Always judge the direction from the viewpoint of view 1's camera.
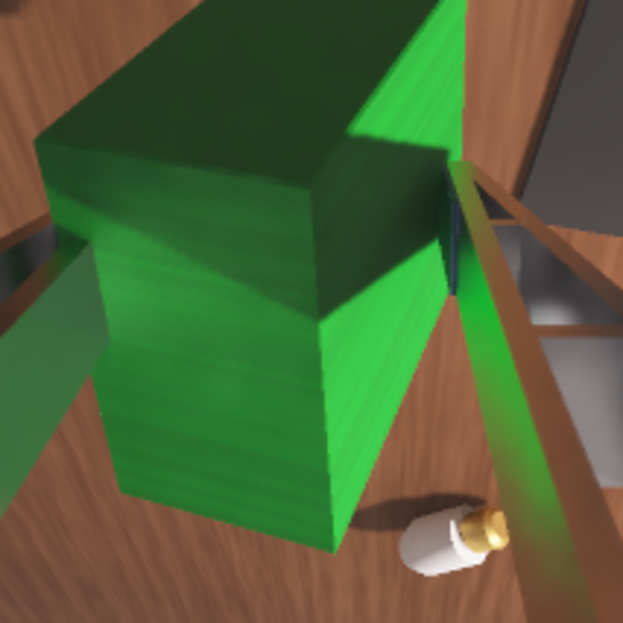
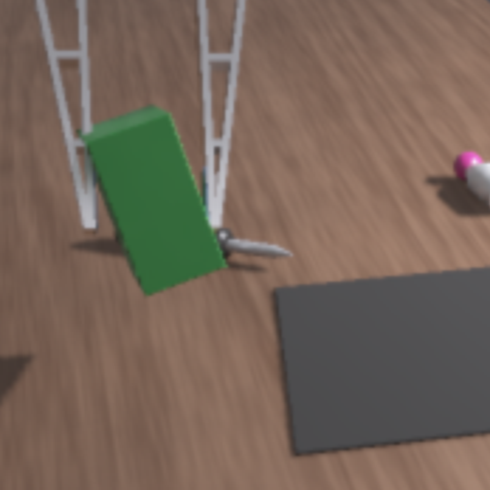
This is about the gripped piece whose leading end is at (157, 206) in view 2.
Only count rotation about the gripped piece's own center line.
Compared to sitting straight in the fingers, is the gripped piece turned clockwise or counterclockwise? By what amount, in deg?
clockwise, 19°
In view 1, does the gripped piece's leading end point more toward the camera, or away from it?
away
